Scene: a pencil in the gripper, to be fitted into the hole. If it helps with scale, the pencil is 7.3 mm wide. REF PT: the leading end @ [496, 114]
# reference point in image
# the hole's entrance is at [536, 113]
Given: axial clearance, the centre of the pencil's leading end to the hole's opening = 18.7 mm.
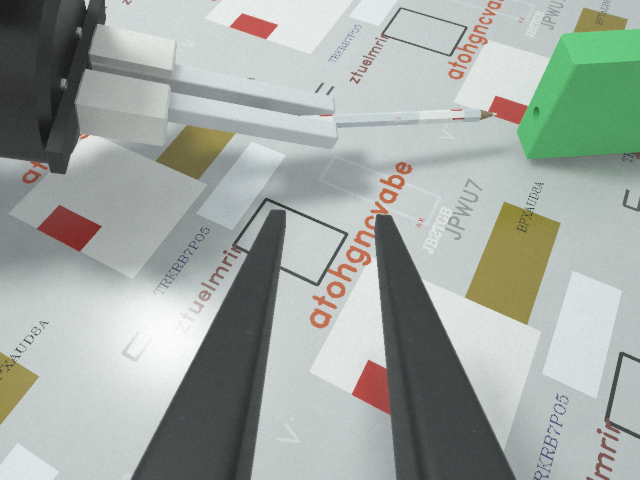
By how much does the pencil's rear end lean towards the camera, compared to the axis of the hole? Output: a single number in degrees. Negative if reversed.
7
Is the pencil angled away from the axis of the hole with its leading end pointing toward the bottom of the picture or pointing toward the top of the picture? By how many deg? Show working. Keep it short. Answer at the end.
Leading end at [496, 114]
50 mm back along its center line: [411, 117]
If it were straight, that would be at [407, 119]
The difference has a component of 1.5 px toward the top of the picture
At about 1.86 px/mm, that's 1.5 / 1.86 = 0.8 mm
Its rear end leans asin(0.8 / 50) = 1° that way, so its leading end points toward the bottom of the picture
So: down, 1°
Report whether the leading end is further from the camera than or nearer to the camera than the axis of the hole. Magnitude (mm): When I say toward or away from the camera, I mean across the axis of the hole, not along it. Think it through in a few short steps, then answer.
Leading end at [496, 114], hole at [536, 113]
Gap along the axis ≈ 18.7 mm
Pushed straight in, it lands at [529, 112]
Its miss has a component of 6.7 px further from the camera
Scale that way ≈ 0.82 px/mm
Offset = 6.7 / 0.82 = 8.2 mm
So: further, 8.2 mm
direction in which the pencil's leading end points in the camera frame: [0.99, -0.08, 0.14]
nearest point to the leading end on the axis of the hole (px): [502, 115]
